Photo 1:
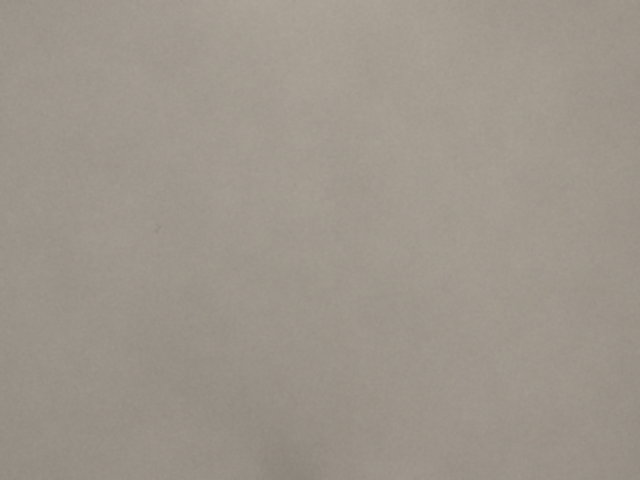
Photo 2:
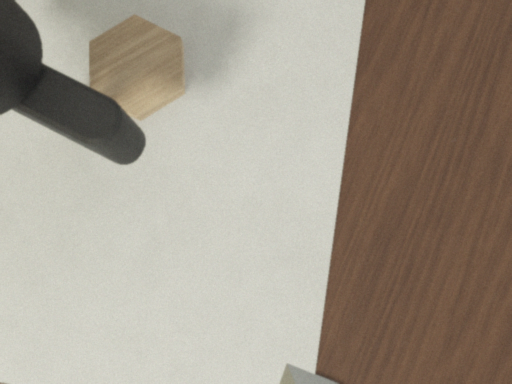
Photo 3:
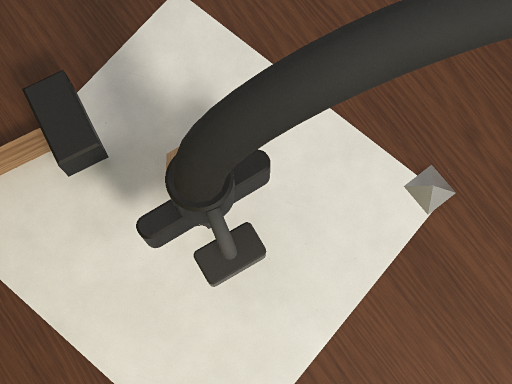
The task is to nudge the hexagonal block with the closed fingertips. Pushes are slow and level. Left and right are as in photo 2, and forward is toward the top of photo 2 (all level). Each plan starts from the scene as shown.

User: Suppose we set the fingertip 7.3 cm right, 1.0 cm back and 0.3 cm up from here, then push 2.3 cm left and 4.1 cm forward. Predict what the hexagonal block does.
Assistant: It slides along with almost no turn.

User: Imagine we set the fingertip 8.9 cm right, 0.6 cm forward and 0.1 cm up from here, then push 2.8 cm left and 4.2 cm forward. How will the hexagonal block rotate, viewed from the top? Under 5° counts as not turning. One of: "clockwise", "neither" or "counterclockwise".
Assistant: counterclockwise

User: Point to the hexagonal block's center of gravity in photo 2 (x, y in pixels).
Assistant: [137, 67]

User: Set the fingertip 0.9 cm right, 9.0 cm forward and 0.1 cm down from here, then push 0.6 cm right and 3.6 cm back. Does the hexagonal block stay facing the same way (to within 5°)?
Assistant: No

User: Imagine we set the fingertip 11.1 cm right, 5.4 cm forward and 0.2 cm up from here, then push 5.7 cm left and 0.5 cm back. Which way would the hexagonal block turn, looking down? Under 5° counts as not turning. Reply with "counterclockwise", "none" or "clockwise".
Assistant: none

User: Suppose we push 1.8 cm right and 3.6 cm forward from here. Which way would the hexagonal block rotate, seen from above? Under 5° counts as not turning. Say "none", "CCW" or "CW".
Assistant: CW
